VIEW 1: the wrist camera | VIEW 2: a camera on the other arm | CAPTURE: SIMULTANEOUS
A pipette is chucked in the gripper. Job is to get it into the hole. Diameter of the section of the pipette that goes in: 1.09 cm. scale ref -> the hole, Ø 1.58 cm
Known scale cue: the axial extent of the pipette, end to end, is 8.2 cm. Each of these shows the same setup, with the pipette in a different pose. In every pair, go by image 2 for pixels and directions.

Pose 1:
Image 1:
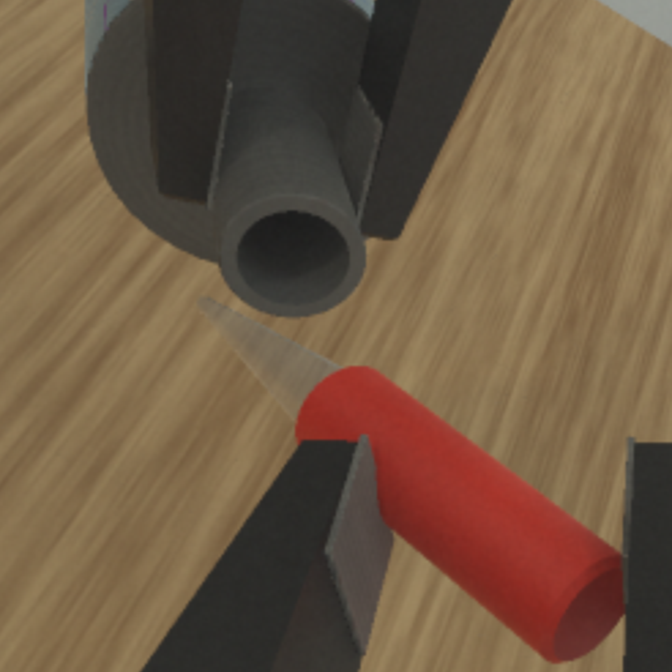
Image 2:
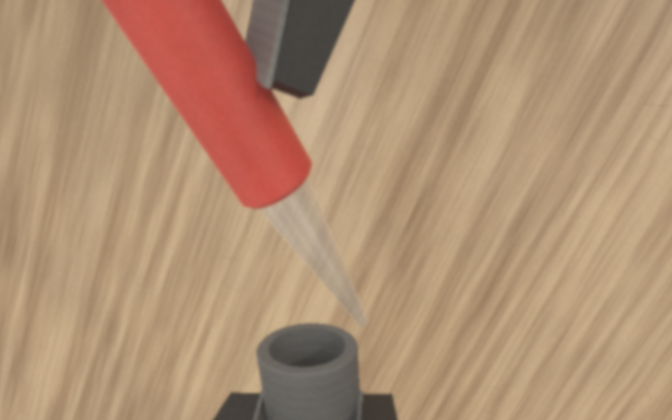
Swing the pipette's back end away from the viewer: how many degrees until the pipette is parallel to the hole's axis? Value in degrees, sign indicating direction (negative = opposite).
7

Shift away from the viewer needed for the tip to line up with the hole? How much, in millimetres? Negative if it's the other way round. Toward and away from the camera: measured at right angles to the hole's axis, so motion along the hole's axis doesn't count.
-7.8

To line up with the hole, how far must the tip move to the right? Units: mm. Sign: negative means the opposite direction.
-12.2

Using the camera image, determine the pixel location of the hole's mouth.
[307, 346]

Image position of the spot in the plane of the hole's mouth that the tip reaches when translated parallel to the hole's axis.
[363, 325]

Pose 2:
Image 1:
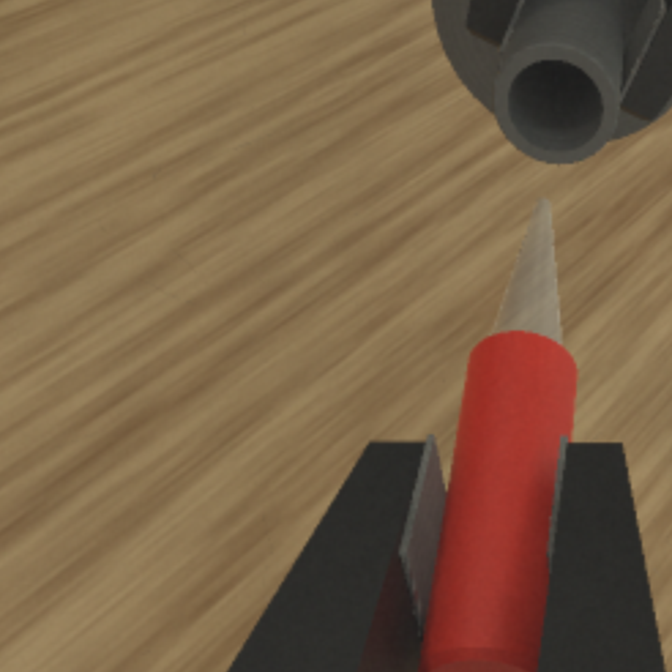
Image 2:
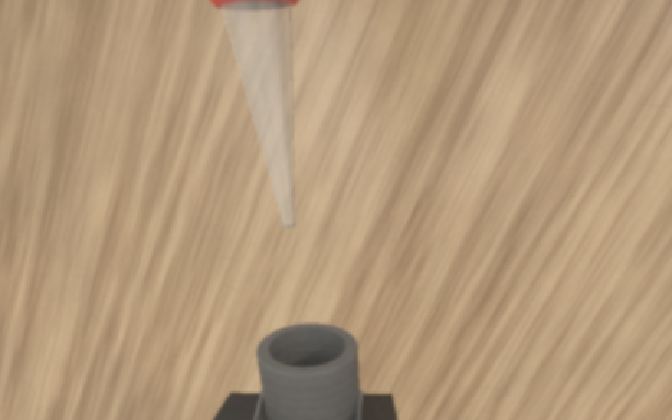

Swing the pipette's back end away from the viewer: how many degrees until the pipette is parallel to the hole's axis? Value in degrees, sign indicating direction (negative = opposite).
-9

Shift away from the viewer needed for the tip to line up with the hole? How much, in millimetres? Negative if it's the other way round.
-4.1

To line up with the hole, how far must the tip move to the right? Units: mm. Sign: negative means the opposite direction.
0.9

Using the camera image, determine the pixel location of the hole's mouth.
[307, 346]

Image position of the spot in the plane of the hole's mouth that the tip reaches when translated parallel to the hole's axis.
[301, 336]

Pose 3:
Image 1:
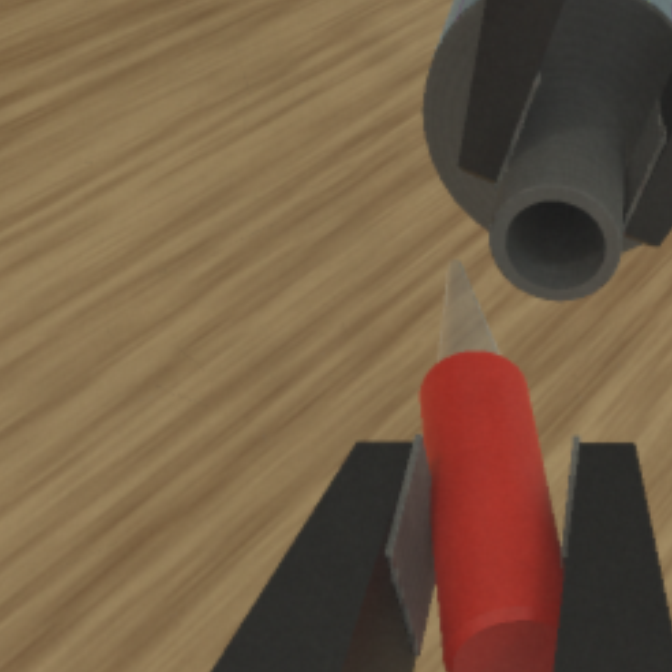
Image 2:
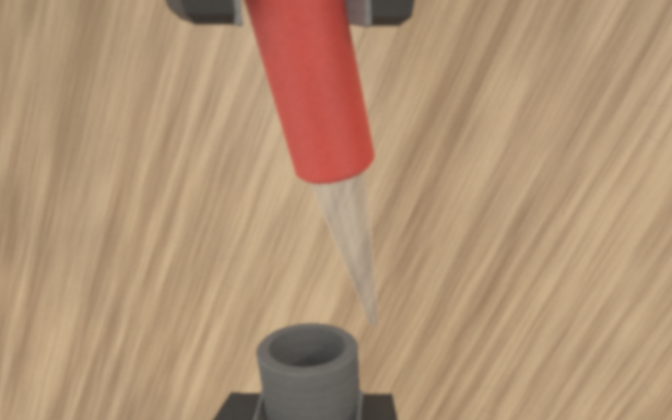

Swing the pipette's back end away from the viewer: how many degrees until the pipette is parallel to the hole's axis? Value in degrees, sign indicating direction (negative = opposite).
5

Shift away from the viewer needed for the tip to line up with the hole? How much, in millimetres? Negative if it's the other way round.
-8.0

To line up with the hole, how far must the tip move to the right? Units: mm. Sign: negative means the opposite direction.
-14.4

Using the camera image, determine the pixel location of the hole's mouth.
[307, 346]

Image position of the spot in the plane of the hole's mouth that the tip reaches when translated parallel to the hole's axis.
[374, 324]

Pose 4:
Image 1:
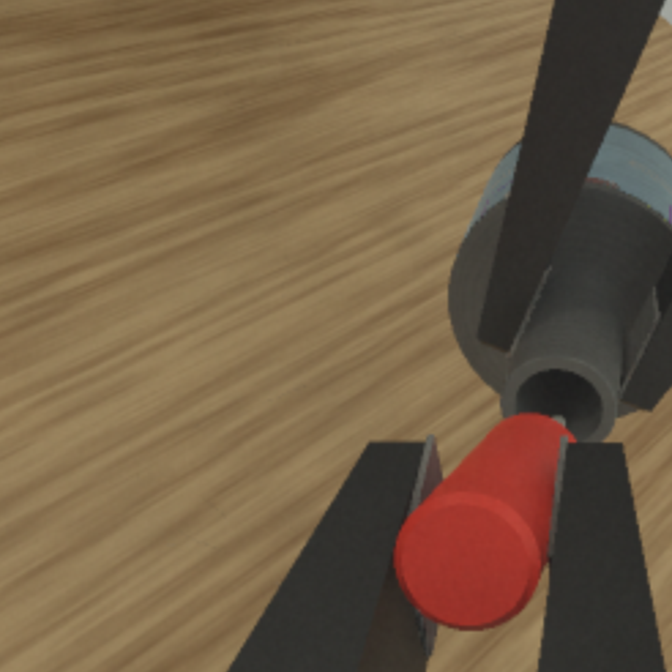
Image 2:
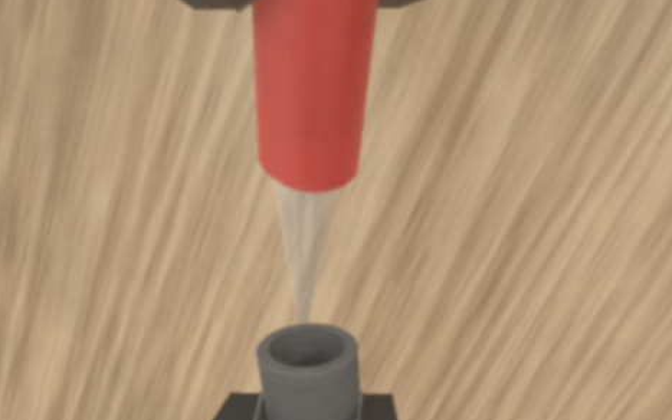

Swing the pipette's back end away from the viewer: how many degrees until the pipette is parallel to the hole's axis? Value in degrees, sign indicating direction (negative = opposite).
20

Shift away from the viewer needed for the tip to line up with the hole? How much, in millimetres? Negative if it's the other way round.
1.6

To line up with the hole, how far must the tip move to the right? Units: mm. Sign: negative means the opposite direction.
0.3

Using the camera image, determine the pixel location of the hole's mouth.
[307, 346]

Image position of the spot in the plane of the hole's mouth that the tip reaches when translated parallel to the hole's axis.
[306, 350]

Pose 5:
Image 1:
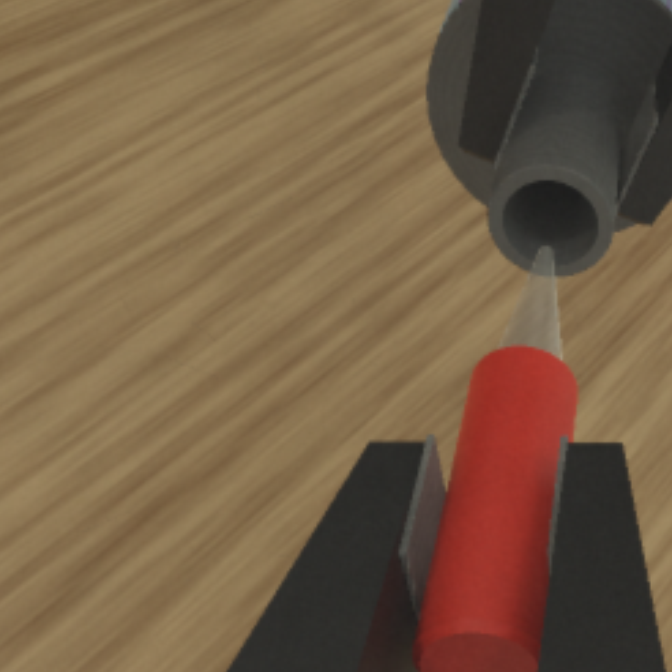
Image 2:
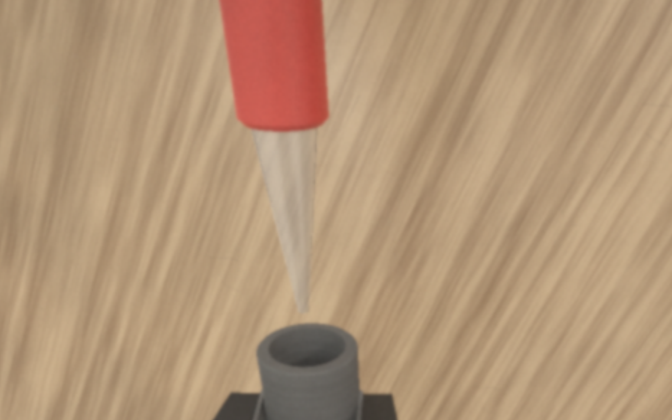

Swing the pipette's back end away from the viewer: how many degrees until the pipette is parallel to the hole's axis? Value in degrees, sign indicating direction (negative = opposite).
0

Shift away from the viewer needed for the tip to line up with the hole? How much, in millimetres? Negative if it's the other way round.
0.0

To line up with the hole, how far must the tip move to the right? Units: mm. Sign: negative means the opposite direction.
0.0

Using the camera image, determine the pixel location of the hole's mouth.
[307, 346]

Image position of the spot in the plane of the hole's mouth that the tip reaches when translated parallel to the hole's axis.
[307, 346]
